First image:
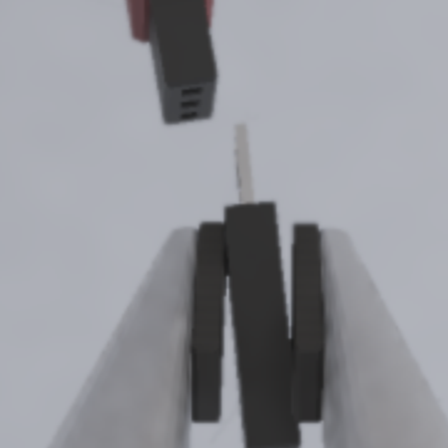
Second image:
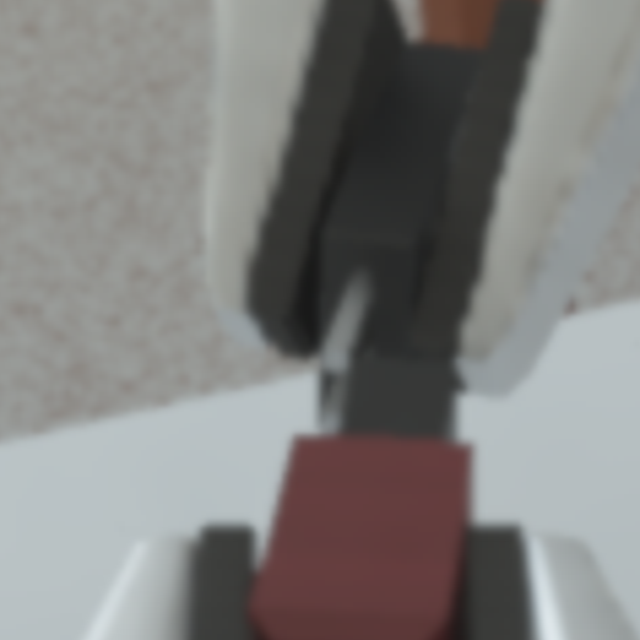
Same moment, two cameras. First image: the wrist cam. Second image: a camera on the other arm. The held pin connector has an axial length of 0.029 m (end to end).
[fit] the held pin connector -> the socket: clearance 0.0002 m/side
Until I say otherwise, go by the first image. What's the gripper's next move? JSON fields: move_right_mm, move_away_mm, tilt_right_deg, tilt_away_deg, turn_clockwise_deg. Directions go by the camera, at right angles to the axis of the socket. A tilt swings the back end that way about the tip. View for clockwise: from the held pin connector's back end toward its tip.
{"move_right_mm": -3.8, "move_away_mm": -0.6, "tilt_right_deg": 4, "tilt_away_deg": 3, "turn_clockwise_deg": 3}
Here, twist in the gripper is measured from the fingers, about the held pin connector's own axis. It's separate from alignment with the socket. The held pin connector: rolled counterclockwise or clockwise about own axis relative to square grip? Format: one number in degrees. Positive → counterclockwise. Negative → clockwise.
-1
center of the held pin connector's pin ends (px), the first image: (240, 138)
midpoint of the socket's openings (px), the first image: (190, 104)
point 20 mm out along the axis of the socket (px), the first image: (229, 319)
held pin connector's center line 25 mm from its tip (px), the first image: (268, 414)
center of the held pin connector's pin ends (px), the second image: (332, 425)
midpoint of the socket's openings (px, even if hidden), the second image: (407, 467)
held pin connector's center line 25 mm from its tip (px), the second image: (427, 170)
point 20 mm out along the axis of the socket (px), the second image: (446, 261)
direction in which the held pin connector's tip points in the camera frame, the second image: [-0.19, 0.48, -0.85]
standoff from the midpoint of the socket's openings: 3.8 mm
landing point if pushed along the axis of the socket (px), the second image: (322, 467)
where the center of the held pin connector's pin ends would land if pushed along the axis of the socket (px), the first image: (232, 98)
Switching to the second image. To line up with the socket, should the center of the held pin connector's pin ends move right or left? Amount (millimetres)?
right, 3.8 mm
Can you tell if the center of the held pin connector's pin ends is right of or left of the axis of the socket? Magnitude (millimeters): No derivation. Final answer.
left, 3.8 mm
